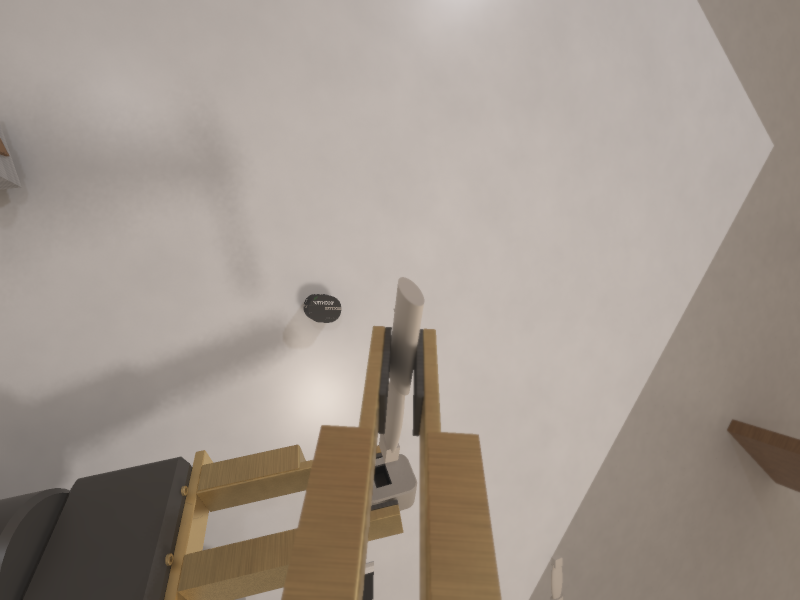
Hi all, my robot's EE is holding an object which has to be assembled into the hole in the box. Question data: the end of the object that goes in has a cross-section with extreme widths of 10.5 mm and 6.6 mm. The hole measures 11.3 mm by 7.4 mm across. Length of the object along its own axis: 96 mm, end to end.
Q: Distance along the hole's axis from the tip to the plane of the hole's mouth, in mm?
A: 21 mm

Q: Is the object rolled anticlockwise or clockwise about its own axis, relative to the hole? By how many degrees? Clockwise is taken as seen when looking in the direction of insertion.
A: clockwise, 1°

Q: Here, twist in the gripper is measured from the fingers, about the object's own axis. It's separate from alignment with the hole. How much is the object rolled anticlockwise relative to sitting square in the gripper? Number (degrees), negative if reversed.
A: 21

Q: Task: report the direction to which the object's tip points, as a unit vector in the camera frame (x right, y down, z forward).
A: [-0.10, 0.82, 0.56]

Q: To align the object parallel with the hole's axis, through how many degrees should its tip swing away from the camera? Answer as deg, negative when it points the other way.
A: 1

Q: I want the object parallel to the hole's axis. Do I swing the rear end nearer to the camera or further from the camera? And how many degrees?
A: nearer, 1°

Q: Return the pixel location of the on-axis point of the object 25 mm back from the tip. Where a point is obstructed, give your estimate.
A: (392, 419)

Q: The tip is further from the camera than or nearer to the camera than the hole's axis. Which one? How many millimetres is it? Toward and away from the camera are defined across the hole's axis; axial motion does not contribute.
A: nearer, 1 mm

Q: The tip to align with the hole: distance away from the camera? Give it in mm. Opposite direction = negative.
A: 1

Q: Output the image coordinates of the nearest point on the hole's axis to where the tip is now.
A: (382, 450)

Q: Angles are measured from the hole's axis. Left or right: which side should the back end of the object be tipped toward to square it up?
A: Left

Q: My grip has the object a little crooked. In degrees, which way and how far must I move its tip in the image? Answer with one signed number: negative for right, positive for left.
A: -2°

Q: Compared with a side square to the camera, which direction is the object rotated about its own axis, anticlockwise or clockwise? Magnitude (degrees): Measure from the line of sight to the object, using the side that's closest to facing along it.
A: anticlockwise, 24°

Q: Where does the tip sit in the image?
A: (388, 453)

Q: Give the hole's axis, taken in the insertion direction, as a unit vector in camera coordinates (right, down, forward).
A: [-0.07, 0.82, 0.58]

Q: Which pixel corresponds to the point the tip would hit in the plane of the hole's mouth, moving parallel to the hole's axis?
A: (386, 477)

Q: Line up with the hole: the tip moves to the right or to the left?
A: left

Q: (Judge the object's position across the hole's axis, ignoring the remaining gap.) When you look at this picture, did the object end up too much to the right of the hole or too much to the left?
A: right

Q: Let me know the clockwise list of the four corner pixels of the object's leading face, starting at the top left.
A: (379, 446), (391, 443), (397, 460), (385, 463)

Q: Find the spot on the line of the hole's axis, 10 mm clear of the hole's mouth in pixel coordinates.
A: (381, 464)

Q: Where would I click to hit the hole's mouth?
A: (380, 475)
